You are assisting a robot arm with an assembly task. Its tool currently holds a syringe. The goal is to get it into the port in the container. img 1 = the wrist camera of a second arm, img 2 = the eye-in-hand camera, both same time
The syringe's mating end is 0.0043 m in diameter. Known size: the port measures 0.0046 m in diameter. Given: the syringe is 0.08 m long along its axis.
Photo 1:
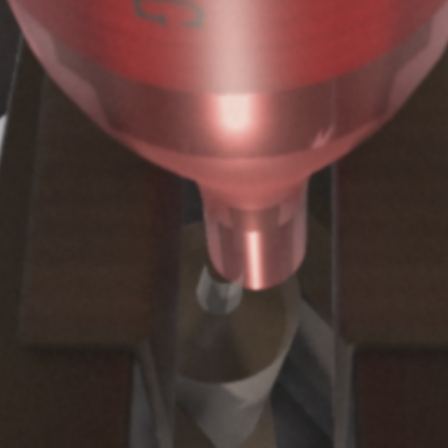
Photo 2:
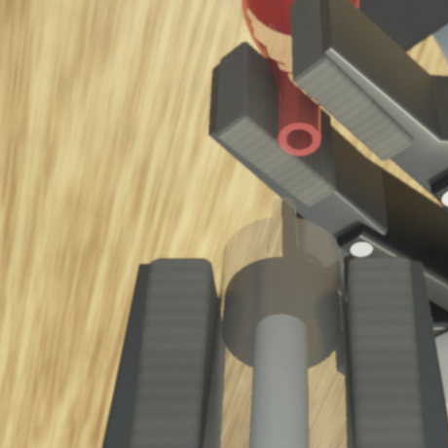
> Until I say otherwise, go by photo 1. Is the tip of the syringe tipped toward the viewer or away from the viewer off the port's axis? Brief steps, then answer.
Tip at (224, 265)
50 mm back along its center line: (202, 374)
If it were straight, that would be at (241, 415)
The difference has a component of 44.0 px away from the viewer
At about 8.22 px/mm, that's 44.0 / 8.22 = 5.4 mm
Its back end leans asin(5.4 / 50) = 6° that way, so its tip points toward the viewer
So: toward
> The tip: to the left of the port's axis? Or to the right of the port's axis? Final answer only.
left
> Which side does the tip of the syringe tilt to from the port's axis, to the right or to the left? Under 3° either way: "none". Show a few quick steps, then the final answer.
Tip at (224, 265)
50 mm back along its center line: (202, 374)
If it were straight, that would be at (241, 415)
The difference has a component of 35.3 px to the left
At about 8.39 px/mm, that's 35.3 / 8.39 = 4.2 mm
Its back end leans asin(4.2 / 50) = 5° that way, so its tip points to the right
So: right
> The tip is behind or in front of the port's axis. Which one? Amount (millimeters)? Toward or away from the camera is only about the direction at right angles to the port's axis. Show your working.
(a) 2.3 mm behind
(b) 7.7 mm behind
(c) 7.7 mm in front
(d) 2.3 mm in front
Photo 1: tip at (224, 265), port at (257, 242)
Photo 2: tip at (283, 206), port at (299, 139)
Let g be the gap along the axis, d the offset away from photo 1's camera, and s the offset to the right in photo 1
s ≈ -2.8 mm
In photo 1 it looks 1.9 mm out along the axis: 0.37 g - 0.93 d - 0.03 s = 1.9
In photo 2 it looks 9.7 mm out along the axis: 0.65 g - 0.62 d + 0.45 s = 9.7
Solving: g = 24.2 mm, d = 7.7 mm
So: b
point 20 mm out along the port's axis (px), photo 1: (261, 327)
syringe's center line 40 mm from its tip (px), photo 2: (279, 419)
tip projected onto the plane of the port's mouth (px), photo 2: (286, 102)
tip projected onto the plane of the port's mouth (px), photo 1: (212, 153)
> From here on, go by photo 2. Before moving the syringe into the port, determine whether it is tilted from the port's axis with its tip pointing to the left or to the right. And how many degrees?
0°
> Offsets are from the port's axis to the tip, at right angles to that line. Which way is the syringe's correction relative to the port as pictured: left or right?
Right
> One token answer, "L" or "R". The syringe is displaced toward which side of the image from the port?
L
